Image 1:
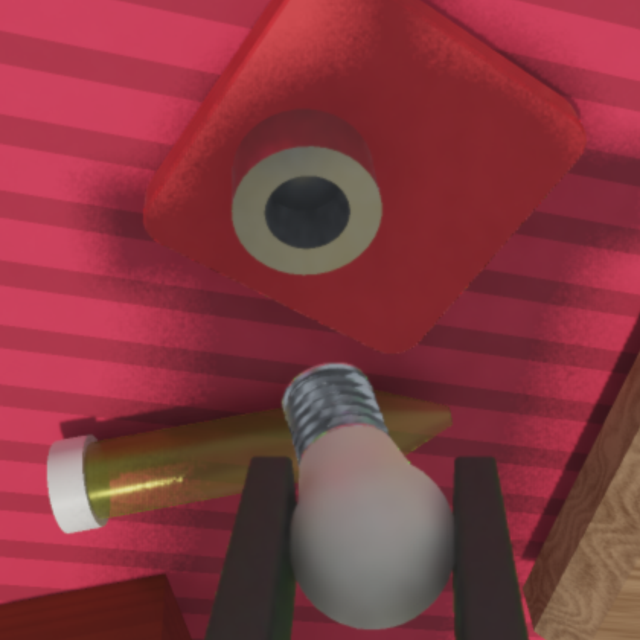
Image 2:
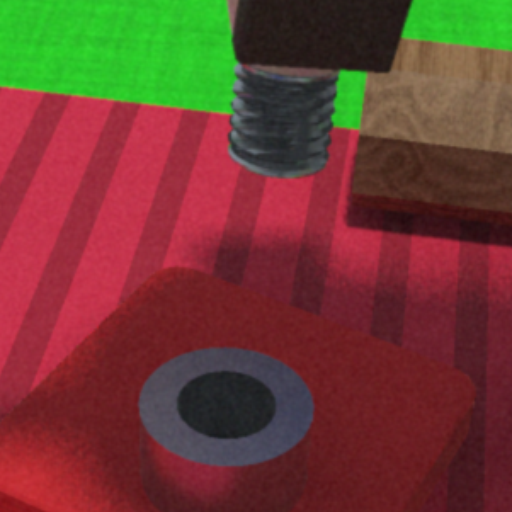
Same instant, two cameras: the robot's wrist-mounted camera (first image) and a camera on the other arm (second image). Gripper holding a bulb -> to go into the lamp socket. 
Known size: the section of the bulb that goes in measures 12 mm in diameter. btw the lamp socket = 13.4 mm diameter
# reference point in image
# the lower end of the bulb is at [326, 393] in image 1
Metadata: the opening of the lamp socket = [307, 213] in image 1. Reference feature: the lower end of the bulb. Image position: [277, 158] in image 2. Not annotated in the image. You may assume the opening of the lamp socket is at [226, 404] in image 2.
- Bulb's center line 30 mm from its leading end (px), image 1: [385, 580]
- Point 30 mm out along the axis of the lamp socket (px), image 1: [319, 328]
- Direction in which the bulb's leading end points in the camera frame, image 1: [-0.28, -0.61, 0.74]
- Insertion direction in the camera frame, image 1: [-0.13, -0.57, 0.81]
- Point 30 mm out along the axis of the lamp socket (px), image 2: [233, 218]
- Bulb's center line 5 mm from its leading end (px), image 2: [281, 117]
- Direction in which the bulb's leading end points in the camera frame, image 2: [-0.12, 0.80, 0.58]
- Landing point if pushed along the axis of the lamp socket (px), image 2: [261, 401]
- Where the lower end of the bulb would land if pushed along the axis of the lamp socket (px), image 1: [310, 238]
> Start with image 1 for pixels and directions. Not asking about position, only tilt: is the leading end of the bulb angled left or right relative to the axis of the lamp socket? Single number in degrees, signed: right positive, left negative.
-8
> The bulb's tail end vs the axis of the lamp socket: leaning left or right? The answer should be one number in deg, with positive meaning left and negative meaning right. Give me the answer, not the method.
-8
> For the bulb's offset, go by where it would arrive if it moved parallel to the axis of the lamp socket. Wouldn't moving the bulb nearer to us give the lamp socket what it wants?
Yes
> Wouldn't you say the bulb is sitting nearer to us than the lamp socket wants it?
No
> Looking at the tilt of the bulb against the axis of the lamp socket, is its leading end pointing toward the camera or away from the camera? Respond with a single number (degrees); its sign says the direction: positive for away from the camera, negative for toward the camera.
-5
